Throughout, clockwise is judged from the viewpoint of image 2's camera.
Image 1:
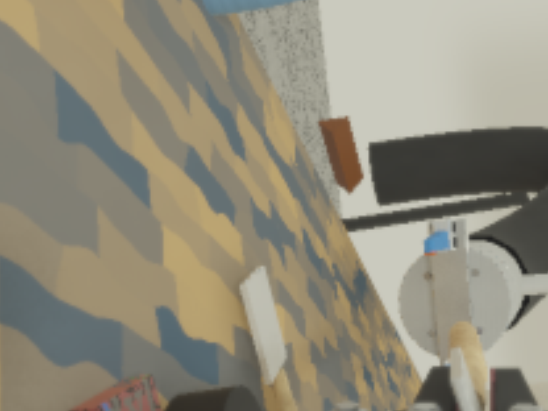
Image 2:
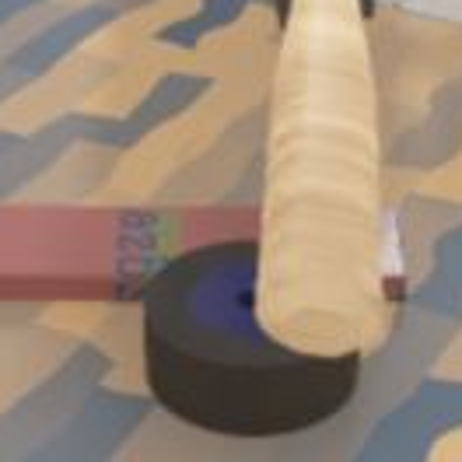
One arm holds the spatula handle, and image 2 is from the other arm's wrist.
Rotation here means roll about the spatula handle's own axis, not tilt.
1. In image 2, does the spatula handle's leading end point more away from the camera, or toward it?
Toward
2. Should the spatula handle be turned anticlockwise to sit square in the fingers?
Yes
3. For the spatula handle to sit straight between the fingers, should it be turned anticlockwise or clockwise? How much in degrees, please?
Anticlockwise, 19°
